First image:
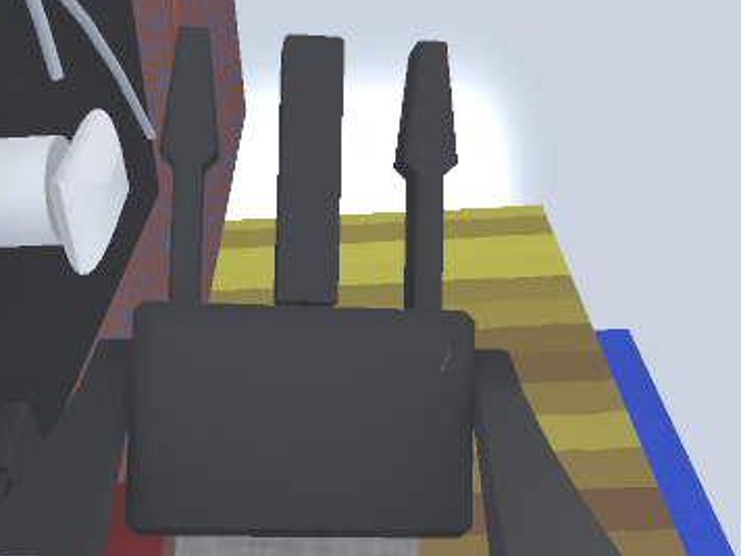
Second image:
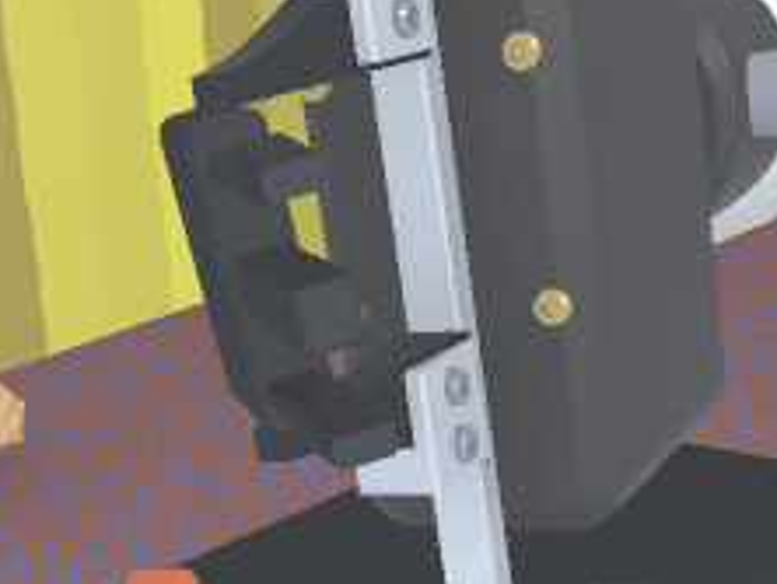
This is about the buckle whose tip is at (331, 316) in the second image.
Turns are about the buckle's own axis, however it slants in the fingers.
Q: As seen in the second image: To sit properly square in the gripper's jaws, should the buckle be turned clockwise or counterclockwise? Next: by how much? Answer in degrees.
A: 5° clockwise
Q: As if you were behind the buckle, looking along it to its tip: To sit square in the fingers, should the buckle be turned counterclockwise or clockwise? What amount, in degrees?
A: 5° counterclockwise
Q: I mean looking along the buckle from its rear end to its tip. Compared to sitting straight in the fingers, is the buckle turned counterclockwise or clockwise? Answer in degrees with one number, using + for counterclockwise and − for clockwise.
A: -5
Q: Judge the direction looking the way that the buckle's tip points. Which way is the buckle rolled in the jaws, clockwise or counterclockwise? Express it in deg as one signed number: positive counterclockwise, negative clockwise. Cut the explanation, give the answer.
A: -5
